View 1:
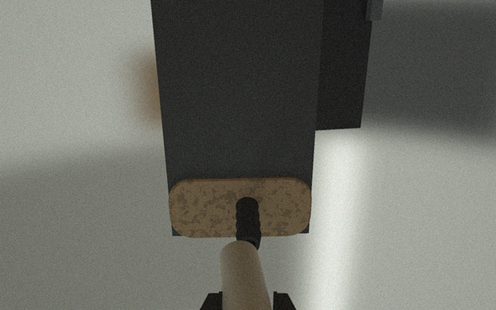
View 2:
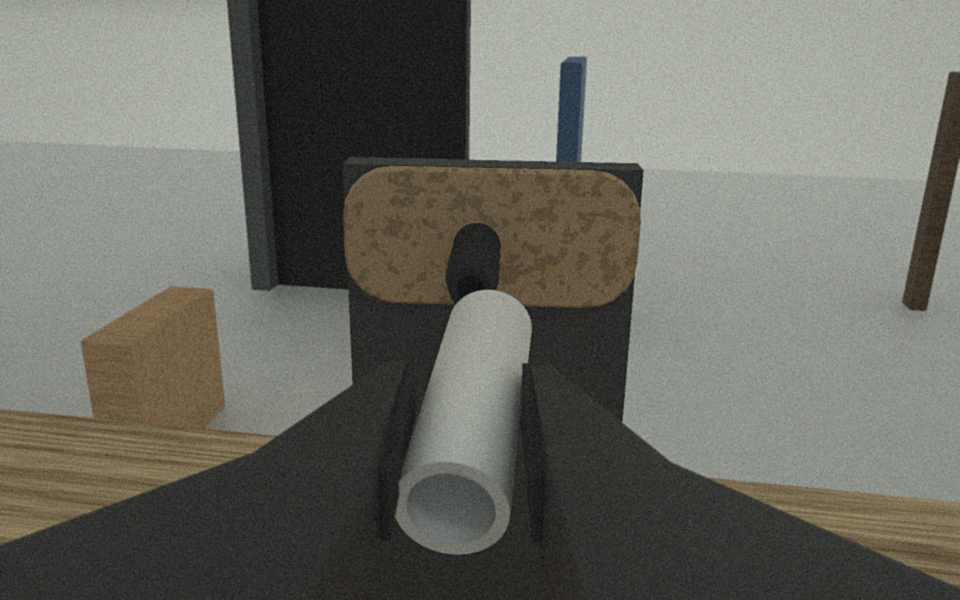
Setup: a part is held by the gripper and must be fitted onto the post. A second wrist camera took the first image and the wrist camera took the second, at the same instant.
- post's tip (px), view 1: [249, 245]
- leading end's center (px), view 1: [238, 257]
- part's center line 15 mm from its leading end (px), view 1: [242, 282]
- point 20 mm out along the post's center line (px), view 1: [251, 281]
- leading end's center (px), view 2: [490, 326]
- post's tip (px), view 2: [470, 288]
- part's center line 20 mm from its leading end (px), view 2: [476, 392]
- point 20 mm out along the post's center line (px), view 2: [464, 330]
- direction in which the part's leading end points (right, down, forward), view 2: [0.11, -0.45, 0.89]
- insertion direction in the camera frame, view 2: [0.04, -0.34, 0.94]
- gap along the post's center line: 11 mm
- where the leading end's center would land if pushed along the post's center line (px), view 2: [491, 304]
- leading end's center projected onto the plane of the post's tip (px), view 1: [238, 239]

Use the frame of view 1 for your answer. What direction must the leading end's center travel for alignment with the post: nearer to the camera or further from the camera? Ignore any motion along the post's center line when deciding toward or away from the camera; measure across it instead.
further

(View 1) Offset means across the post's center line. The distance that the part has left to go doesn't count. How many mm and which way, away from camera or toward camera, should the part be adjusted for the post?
3 mm away from the camera.

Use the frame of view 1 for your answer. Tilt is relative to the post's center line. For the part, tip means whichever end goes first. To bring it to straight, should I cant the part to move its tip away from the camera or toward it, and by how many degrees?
Tip toward the camera, 6.9°

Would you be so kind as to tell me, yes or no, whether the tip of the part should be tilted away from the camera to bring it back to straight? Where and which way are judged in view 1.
No

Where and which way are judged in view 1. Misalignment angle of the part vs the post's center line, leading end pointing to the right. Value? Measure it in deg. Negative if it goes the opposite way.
-4.4
